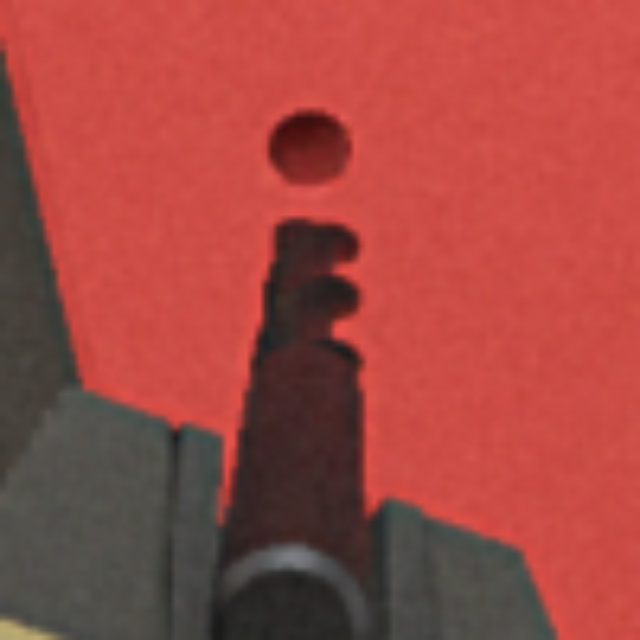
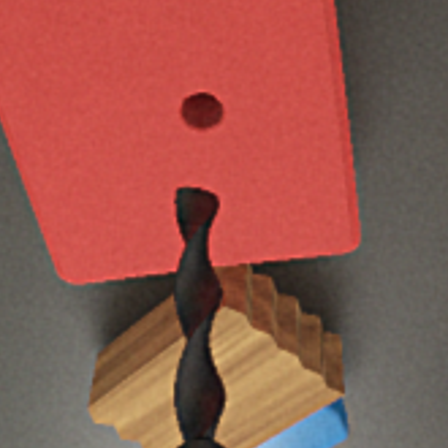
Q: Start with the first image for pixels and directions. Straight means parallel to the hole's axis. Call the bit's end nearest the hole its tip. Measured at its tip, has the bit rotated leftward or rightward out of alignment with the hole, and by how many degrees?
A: Rightward, 2°

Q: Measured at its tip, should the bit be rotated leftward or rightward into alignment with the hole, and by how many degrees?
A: Leftward, 2°

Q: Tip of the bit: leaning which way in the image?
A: Right

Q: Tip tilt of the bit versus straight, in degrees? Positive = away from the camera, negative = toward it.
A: +11°

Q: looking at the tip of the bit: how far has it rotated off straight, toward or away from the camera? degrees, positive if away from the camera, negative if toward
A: +11°

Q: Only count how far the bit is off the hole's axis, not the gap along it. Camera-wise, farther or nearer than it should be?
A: Nearer
